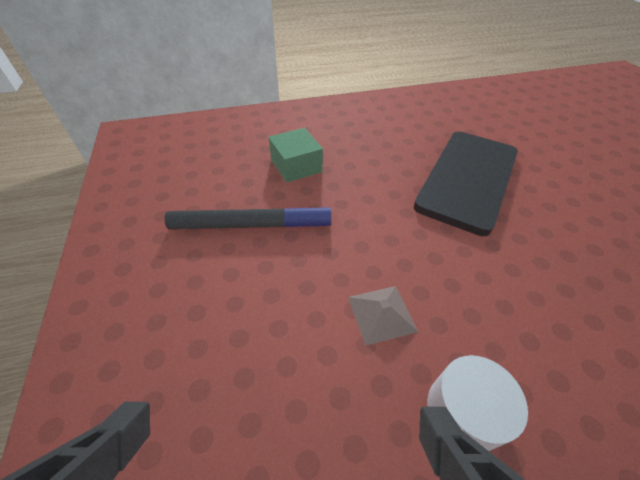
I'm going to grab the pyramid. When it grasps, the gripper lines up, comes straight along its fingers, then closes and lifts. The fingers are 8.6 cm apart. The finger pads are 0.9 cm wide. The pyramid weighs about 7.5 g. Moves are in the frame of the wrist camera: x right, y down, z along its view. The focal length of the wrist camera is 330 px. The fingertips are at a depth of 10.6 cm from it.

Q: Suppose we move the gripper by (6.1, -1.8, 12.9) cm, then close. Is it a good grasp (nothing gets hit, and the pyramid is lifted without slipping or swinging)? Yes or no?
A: No

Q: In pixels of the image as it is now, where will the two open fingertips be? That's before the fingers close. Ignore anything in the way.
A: (329, 295) and (450, 297)

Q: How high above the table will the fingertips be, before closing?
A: 1.0 cm

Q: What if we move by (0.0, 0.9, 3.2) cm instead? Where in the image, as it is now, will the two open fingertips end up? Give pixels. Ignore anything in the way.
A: (190, 399) and (396, 403)

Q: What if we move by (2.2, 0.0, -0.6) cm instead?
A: (211, 430) and (496, 434)
